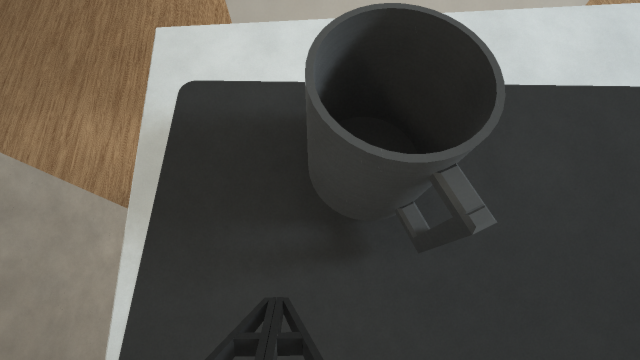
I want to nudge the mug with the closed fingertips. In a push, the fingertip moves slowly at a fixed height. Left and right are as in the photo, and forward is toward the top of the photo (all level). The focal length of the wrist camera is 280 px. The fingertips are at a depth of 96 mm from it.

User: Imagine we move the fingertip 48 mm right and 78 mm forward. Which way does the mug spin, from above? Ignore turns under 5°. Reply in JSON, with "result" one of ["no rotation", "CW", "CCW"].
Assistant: {"result": "no rotation"}

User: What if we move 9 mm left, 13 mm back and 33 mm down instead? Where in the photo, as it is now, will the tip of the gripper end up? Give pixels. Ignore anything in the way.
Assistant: [262, 332]

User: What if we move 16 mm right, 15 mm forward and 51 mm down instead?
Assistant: [320, 269]

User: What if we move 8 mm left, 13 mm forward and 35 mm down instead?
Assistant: [271, 271]
